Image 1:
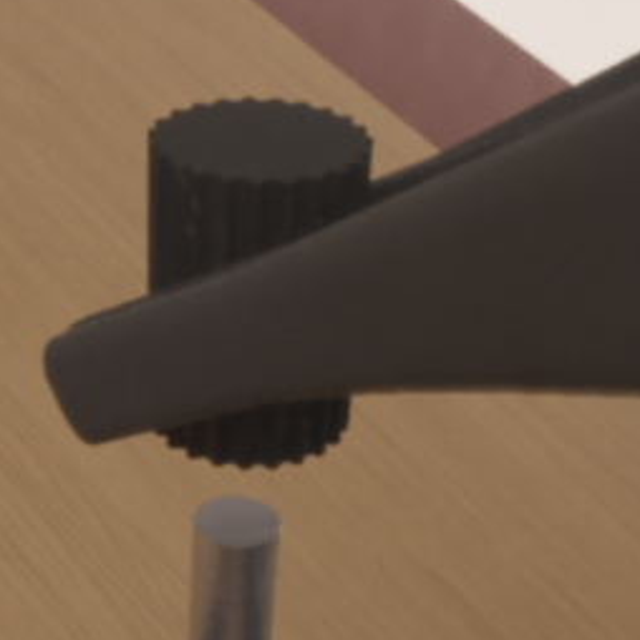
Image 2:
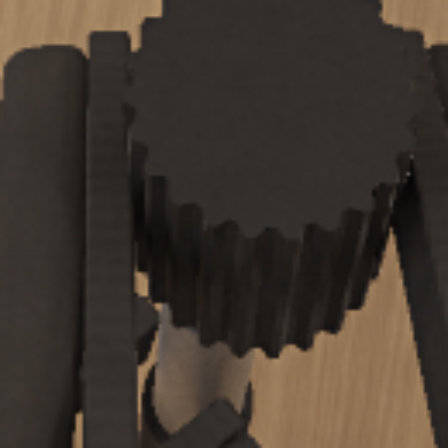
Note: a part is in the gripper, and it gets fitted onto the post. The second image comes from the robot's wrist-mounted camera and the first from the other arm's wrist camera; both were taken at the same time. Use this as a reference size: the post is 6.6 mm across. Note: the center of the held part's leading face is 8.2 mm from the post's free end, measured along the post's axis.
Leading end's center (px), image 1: [248, 412]
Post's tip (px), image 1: [236, 520]
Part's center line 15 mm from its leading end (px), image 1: [256, 228]
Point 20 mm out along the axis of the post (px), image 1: [250, 281]
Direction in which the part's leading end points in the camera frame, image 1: [-0.01, 0.86, 0.51]
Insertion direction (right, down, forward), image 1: [-0.02, 0.87, 0.49]
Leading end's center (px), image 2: [256, 229]
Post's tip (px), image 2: [216, 285]
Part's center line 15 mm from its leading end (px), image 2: [267, 138]
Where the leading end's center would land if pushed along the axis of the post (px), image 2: [248, 271]
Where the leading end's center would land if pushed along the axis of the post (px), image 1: [242, 504]
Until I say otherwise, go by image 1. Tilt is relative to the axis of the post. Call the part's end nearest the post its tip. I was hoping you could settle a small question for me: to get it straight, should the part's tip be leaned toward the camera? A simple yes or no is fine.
Yes
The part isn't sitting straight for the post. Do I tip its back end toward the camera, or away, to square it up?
Away
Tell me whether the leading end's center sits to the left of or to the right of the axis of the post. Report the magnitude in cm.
0.03 cm right
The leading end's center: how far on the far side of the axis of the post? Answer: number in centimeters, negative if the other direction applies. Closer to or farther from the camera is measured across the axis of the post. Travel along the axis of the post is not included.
+0.21
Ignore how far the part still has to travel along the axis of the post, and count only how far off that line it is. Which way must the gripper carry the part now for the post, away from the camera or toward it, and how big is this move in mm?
Toward the camera, 2.1 mm.
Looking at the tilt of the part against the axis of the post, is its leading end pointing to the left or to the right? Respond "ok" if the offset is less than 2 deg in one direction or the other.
ok
